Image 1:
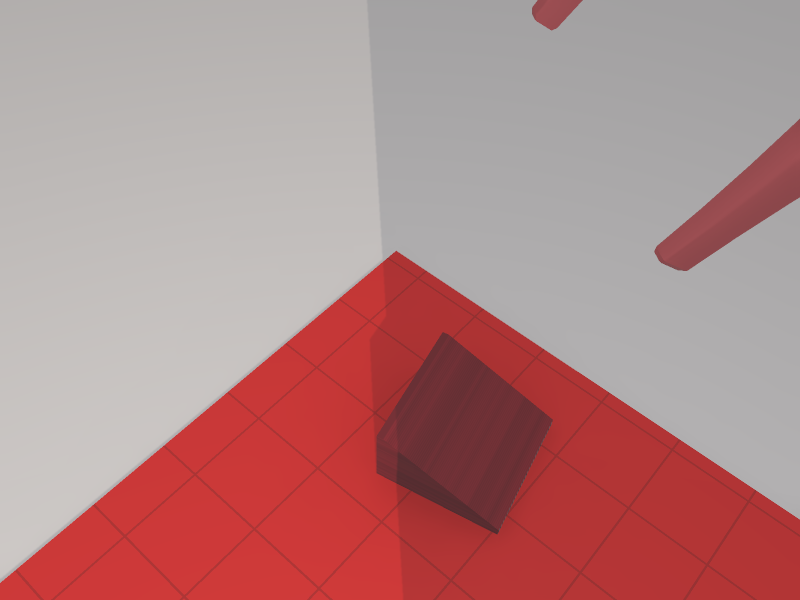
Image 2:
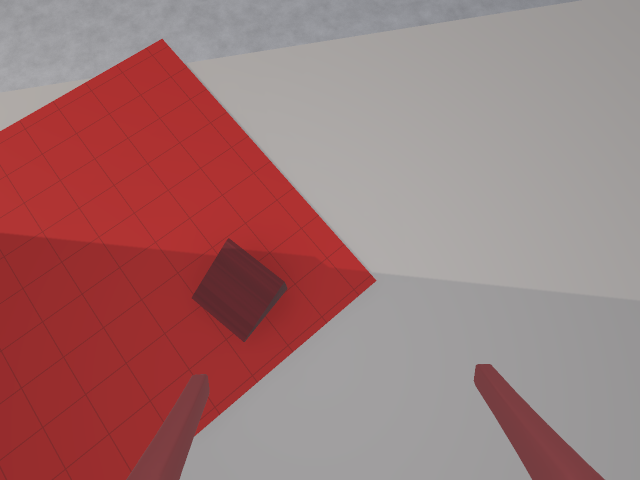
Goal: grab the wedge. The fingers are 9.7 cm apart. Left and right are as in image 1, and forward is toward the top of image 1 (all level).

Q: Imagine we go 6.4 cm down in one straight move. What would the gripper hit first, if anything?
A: Nothing
